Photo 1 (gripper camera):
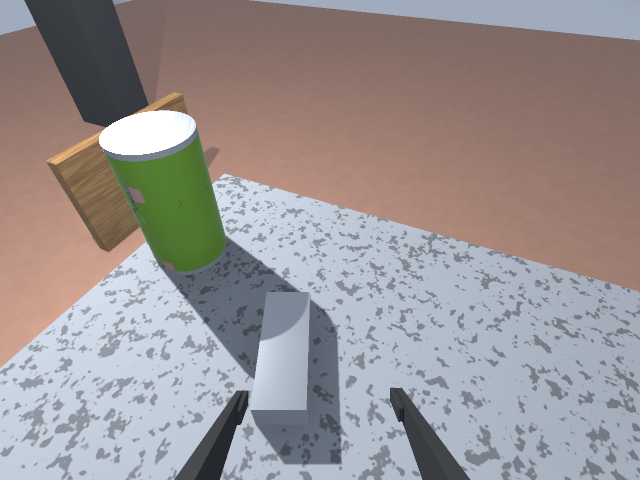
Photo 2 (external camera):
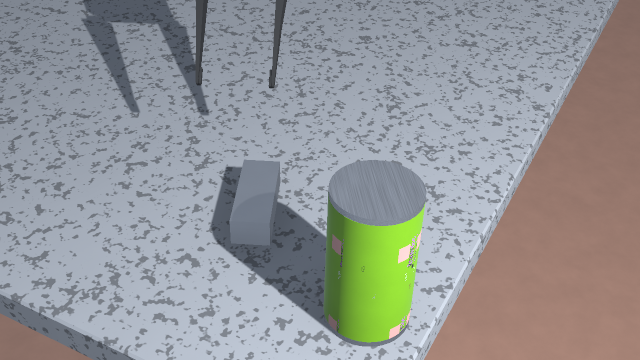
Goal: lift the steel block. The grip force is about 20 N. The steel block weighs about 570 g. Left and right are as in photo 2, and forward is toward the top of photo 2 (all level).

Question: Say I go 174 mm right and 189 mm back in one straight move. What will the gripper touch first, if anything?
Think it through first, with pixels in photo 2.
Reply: Path of the gripper's tip: [234, 86] to [462, 230]
Height above the table: 91 mm to 91 mm
After 205 mm, a finger hits the can at [364, 192].
Answer: The can
